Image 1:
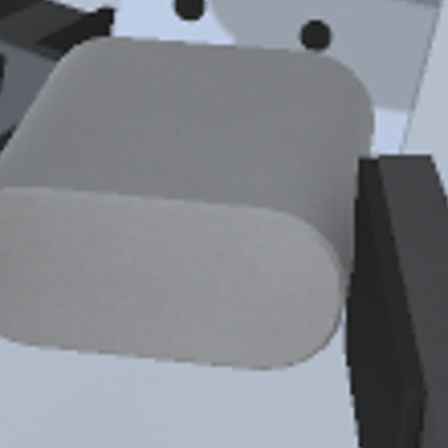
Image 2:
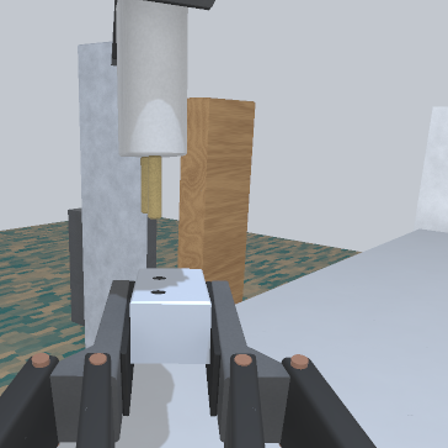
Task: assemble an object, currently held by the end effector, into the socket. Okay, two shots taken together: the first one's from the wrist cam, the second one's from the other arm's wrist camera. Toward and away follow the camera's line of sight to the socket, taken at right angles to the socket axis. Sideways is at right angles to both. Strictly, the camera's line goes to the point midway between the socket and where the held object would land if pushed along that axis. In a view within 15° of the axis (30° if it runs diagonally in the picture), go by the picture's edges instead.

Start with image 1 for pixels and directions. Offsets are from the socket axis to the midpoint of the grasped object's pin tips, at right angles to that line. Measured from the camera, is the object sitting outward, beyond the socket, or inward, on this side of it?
Inward

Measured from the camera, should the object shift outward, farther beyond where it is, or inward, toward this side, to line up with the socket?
Outward

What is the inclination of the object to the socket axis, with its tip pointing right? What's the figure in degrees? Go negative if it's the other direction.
-2

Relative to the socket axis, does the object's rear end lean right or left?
right

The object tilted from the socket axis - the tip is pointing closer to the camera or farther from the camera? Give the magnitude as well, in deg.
1° farther

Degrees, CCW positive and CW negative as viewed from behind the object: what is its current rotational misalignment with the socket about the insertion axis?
9°

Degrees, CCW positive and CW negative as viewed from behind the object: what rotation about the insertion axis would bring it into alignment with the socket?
-9°

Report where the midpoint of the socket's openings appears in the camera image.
(252, 20)

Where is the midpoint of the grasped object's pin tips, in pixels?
(229, 59)

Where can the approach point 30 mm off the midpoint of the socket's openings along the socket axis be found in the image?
(216, 96)

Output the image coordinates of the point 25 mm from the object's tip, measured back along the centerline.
(202, 131)

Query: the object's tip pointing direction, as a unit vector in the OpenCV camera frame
[0.17, -0.41, 0.90]

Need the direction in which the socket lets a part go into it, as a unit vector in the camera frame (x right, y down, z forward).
[0.20, -0.41, 0.89]

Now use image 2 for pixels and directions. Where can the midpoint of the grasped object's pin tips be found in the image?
(151, 215)

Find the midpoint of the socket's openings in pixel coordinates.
(158, 284)

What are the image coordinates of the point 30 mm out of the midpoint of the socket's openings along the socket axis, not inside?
(159, 193)

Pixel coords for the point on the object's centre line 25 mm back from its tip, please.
(150, 135)

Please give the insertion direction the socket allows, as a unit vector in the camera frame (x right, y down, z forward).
[-0.01, 0.97, 0.25]

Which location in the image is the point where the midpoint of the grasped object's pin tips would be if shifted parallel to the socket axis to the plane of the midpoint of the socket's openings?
(151, 284)

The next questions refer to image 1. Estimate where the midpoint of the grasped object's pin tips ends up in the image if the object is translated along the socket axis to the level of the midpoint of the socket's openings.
(256, 4)

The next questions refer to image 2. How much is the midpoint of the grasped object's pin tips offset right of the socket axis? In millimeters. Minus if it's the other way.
-2.6

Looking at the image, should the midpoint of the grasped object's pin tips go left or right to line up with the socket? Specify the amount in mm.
2.6 mm right
